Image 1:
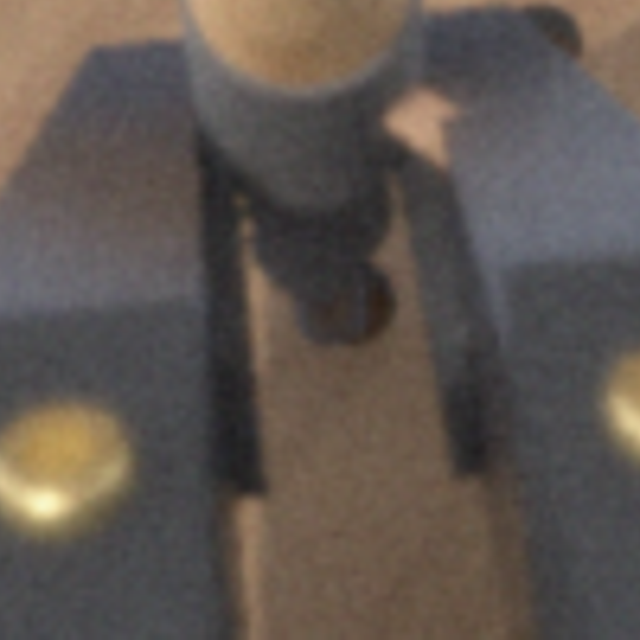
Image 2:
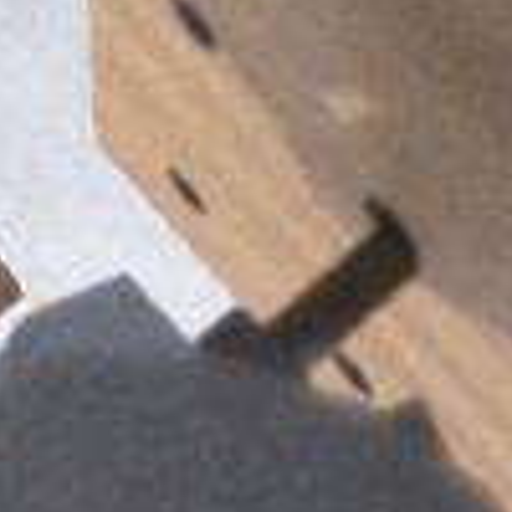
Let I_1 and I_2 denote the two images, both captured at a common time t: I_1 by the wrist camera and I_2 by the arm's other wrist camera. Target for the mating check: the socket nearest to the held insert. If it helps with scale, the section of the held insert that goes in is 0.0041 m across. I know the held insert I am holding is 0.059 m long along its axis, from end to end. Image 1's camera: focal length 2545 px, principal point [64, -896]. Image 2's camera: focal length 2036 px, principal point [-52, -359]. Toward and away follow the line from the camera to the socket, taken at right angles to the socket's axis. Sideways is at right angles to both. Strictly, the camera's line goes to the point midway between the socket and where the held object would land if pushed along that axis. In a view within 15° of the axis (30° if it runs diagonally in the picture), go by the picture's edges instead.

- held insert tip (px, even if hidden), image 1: [330, 313]
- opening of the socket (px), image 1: [352, 300]
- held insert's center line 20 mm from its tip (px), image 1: [315, 161]
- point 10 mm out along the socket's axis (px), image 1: [335, 214]
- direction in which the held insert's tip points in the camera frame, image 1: [0.11, 0.71, 0.69]
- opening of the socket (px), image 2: [389, 226]
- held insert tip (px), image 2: [401, 247]
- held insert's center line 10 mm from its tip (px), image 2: [294, 340]
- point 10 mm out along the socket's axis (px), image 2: [279, 321]
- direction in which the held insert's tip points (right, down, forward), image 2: [0.78, -0.48, 0.40]
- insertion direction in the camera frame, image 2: [0.79, -0.53, 0.32]
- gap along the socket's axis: 0.3 mm
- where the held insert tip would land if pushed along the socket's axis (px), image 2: [404, 245]
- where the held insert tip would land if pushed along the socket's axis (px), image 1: [330, 315]
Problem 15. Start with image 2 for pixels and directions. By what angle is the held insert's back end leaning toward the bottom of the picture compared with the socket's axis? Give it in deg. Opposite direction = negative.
0
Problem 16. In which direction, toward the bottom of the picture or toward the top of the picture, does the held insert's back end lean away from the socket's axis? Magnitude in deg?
0 degrees
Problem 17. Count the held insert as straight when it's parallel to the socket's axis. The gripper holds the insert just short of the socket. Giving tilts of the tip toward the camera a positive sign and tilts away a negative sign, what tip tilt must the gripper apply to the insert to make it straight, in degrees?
+5°
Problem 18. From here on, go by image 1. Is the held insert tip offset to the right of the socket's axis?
no
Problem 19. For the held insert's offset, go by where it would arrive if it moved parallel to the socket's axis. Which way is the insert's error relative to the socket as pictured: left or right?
Left
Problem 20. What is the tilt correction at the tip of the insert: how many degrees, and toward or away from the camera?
5° toward the camera
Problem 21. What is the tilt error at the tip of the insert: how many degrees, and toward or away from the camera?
5° away from the camera
